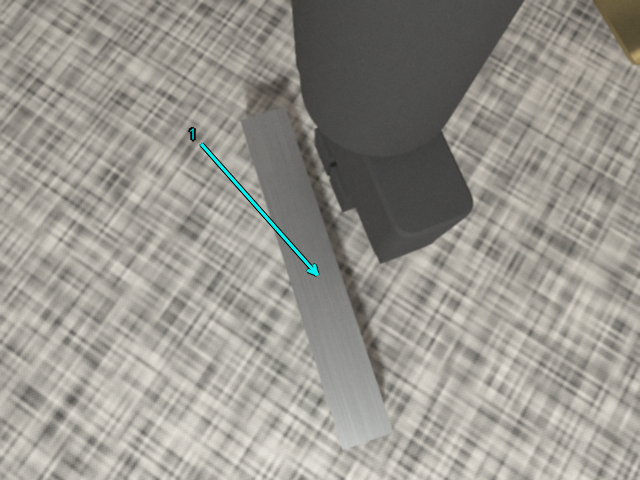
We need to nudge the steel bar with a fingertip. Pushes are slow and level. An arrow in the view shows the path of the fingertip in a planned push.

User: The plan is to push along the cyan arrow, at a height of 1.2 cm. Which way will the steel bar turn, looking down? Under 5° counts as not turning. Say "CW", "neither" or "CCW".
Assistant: CW
